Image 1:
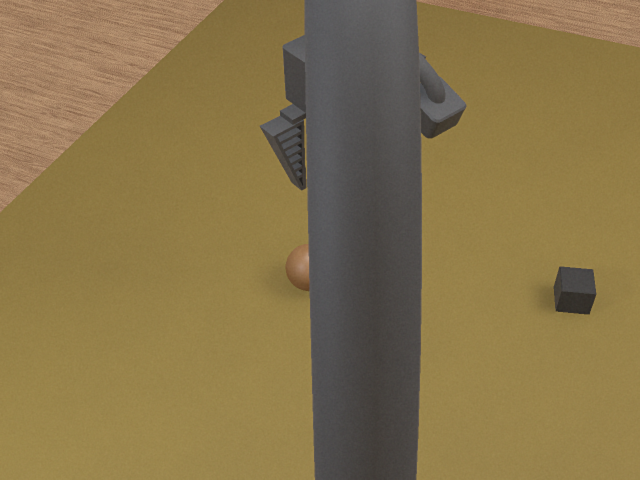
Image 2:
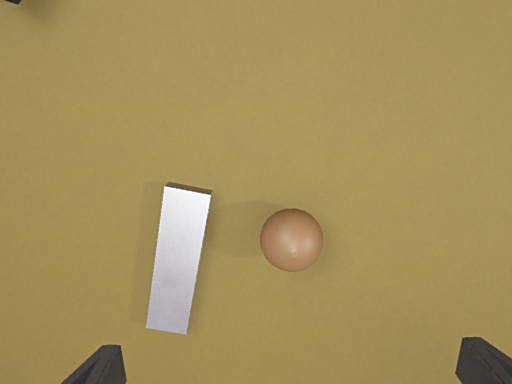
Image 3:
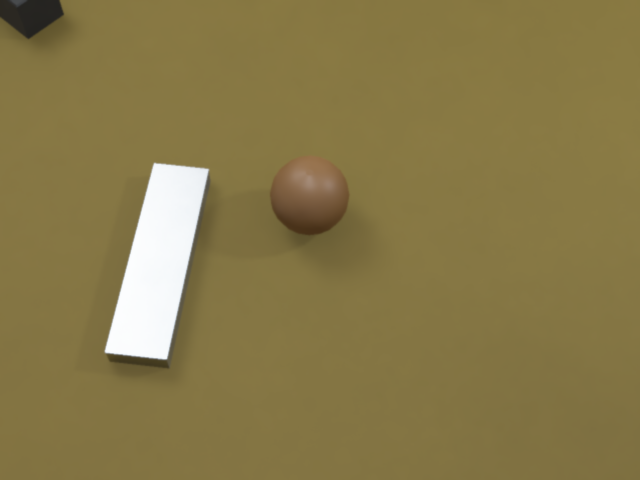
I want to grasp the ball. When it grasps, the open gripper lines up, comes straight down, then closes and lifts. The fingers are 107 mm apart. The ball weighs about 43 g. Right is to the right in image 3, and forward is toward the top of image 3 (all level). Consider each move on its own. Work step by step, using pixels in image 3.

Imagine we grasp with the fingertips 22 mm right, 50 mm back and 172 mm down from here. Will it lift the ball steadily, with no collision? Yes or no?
Open fingertips: (226, 219) and (390, 205)
Their height above the table: 23 mm
Way in: clear.
The fingers overlap it by 28 mm from their tips.
Width at the pads: 50 mm
Once gripped, the pads press on it about 10° from head-on.
Weight: about 43 g
Center of mass: (309, 195), 12 mm horizontally from the middle of where it's gripped
The pads can hold that.
Answer: Yes

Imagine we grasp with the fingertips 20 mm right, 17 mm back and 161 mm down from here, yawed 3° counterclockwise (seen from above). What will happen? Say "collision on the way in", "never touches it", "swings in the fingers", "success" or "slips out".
Open fingertips: (225, 172) and (385, 152)
Their height above the table: 34 mm
Way in: clear.
The fingers overlap it by 14 mm from their tips.
They meet a corner or a slope.
That's too steep for friction to hold.
Answer: slips out
